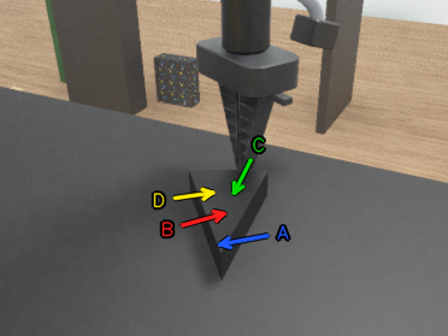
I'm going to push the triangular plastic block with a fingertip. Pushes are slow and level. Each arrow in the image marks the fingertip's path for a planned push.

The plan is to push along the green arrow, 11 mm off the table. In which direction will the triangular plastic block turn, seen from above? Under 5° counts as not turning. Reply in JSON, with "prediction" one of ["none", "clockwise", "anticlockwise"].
{"prediction": "none"}
